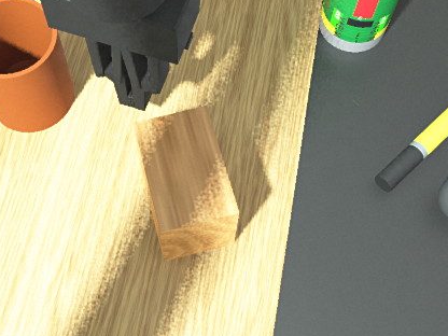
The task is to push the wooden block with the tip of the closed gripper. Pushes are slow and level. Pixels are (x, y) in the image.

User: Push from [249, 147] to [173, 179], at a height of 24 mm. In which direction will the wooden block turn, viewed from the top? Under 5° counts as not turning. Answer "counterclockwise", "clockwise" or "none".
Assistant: counterclockwise
